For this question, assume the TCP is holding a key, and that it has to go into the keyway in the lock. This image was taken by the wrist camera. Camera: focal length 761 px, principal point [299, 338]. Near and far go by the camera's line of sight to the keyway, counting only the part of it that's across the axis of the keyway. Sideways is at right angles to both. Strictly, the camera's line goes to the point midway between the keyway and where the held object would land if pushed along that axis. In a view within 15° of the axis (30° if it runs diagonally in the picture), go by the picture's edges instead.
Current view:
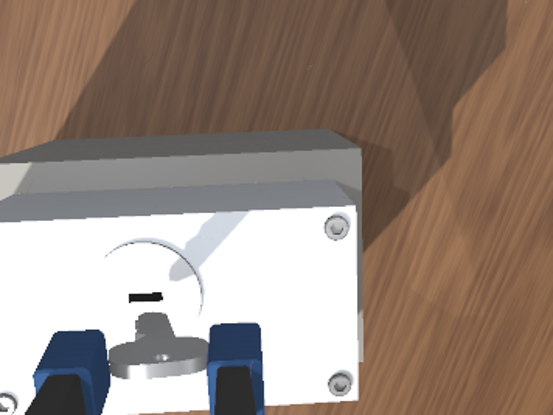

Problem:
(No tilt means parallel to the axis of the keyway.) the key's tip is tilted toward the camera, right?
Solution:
no
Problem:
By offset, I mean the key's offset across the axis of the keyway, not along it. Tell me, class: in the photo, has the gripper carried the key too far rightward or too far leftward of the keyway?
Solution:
It has carried it too far rightward.
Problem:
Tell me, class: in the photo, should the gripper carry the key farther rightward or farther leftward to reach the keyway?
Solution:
It should carry it farther leftward.
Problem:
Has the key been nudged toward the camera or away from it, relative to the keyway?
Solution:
Away from it
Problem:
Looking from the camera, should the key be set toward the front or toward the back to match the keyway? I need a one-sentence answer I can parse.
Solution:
It should be set toward the front.
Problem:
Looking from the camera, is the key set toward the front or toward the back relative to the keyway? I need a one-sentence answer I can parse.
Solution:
It is set toward the back.
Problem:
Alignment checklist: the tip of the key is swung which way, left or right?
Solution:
left
